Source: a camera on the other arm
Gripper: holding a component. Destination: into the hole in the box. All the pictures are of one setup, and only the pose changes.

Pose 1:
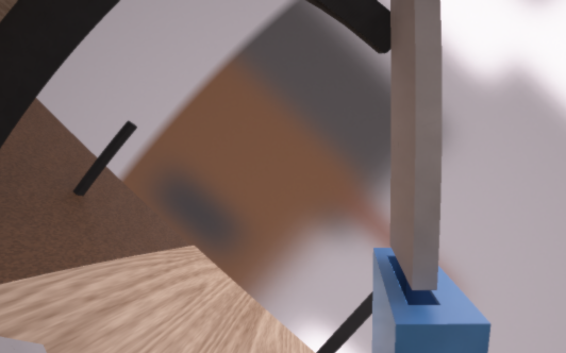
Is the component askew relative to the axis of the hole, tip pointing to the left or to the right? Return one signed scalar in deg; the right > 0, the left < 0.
0
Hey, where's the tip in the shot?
(408, 263)

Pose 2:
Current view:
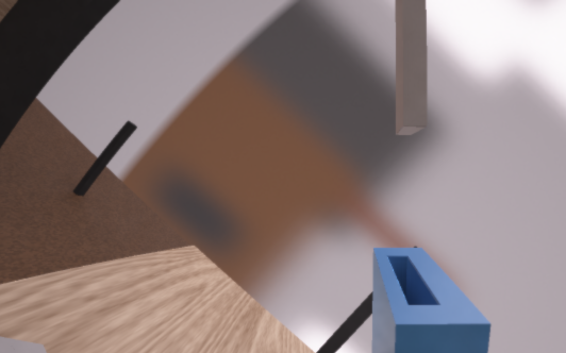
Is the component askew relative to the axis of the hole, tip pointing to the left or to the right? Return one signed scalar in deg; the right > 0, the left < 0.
0
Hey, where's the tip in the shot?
(408, 131)

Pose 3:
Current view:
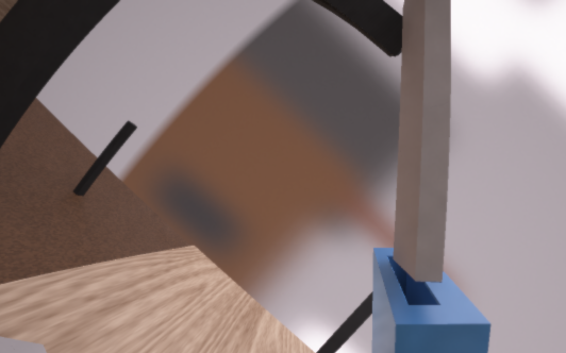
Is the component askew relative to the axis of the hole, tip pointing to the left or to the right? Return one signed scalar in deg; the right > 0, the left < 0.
-2
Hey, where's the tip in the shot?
(411, 268)

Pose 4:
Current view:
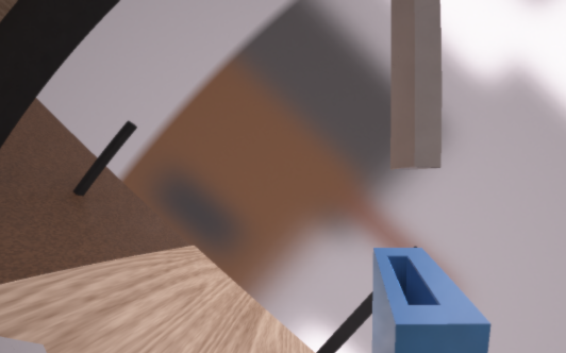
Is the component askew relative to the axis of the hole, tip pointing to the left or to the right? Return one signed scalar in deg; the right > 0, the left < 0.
0
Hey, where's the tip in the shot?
(409, 168)

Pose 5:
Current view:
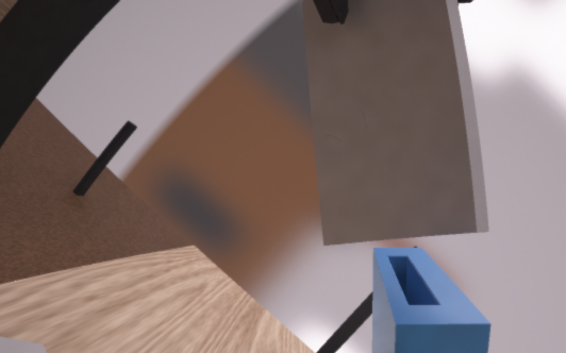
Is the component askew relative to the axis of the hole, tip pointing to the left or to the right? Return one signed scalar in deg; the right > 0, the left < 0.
6
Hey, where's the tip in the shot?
(394, 239)

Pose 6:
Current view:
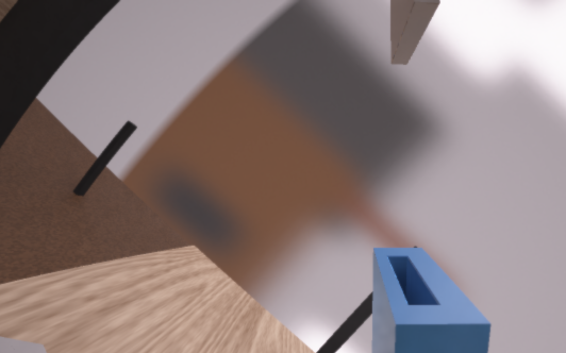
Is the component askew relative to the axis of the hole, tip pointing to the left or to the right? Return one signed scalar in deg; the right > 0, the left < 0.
0
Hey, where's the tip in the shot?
(410, 40)

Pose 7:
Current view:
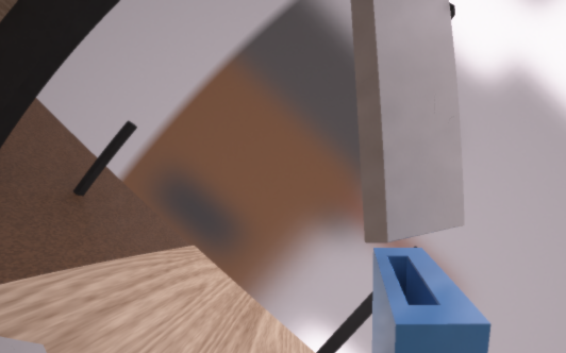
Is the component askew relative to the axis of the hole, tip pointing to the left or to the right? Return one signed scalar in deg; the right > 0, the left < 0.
4
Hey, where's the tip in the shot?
(425, 232)

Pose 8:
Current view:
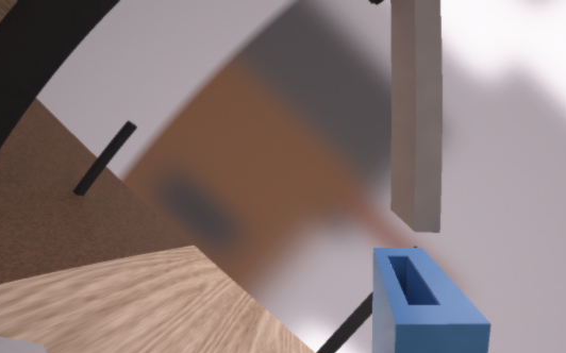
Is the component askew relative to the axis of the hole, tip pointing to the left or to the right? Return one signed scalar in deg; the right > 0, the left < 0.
0
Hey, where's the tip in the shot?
(409, 218)
